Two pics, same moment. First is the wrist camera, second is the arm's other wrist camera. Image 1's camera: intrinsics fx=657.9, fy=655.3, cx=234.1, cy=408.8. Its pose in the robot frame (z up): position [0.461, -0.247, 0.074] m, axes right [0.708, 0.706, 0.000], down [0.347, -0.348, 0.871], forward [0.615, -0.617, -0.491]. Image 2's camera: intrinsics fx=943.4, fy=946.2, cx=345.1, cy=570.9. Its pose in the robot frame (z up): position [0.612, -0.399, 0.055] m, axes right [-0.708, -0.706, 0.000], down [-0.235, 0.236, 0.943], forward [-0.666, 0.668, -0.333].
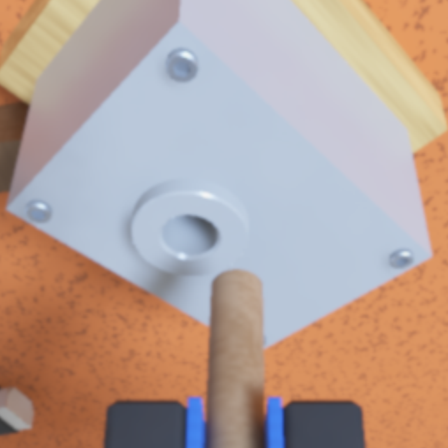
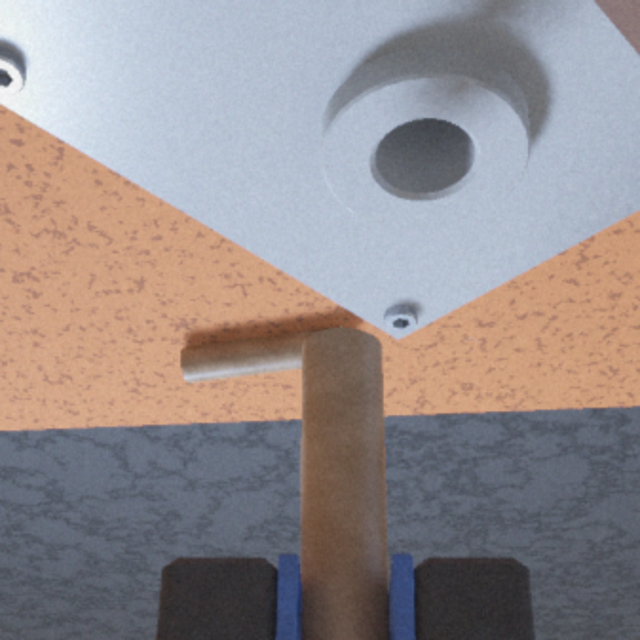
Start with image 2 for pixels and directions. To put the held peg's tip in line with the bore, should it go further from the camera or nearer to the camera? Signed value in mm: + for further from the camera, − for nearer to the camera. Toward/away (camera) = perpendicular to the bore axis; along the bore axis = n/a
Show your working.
Image 2: tip at (342, 349), bore at (425, 162)
Image 1: tip at (236, 287), bore at (189, 238)
Let g be the gap along the axis, d the offset away from image 2's camera, and s the offset to the right in image 2
s ≈ -11.4 mm
In image 2 it looks 22.0 mm out along the axis: 0.74 g + 0.68 d + 0.04 s = 22.0
In image 1 it looks 9.3 mm out along the axis: 0.72 g - 0.69 d + 0.1 s = 9.3
Solving: g = 22.6 mm, d = 8.4 mm
=> -8.4

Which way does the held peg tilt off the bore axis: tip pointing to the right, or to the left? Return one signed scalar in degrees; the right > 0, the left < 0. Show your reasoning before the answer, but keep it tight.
Tip at (342, 349)
30 mm back along its center line: (344, 565)
If it were straight, that would be at (341, 561)
The difference has a component of 2.3 px to the right
At about 8.1 px/mm, that's 2.3 / 8.1 = 0.3 mm
Its rear end leans asin(0.3 / 30) = 1° that way, so its tip points to the left
=> -1
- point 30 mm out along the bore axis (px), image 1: (185, 342)
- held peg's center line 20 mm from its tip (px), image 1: (235, 366)
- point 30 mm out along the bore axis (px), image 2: (432, 359)
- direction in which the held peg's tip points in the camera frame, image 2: [-0.01, -0.96, 0.29]
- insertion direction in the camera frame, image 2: [0.00, -0.94, 0.33]
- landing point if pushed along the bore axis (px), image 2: (342, 210)
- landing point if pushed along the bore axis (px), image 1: (236, 208)
